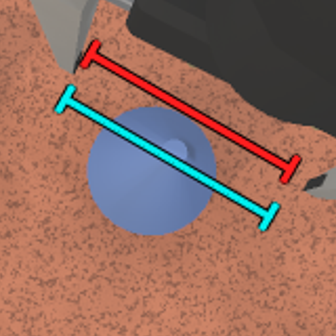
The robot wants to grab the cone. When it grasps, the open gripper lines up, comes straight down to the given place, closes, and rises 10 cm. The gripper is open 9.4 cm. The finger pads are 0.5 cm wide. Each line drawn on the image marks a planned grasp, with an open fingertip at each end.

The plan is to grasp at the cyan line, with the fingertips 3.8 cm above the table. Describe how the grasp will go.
It's held firmly, and lifts cleanly.
